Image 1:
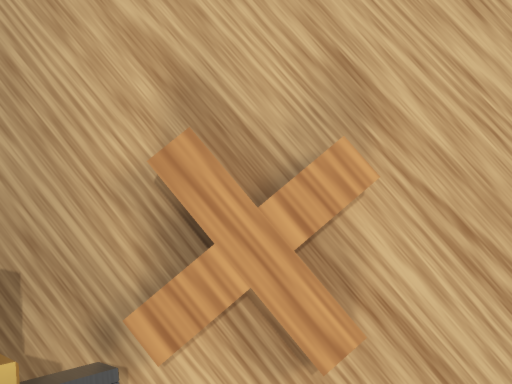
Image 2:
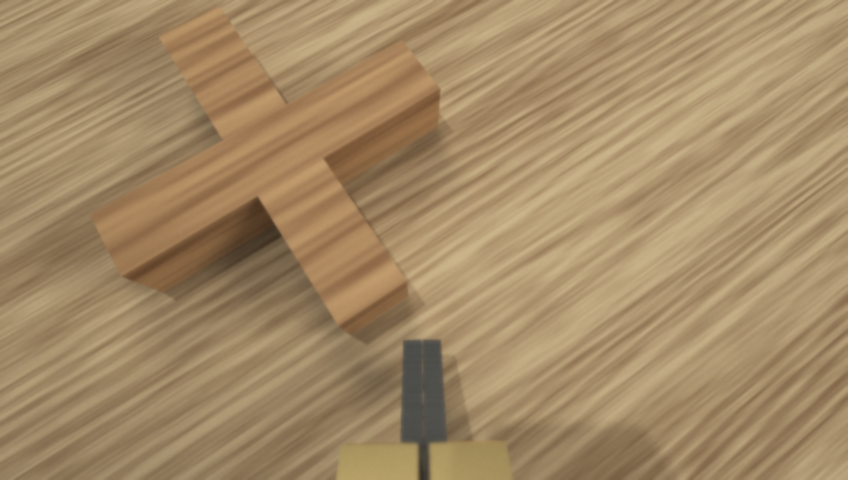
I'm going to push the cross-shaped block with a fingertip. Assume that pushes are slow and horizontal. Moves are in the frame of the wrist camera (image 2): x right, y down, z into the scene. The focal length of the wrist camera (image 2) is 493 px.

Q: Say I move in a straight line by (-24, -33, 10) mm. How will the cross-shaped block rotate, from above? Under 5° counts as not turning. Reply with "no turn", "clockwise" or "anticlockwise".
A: no turn
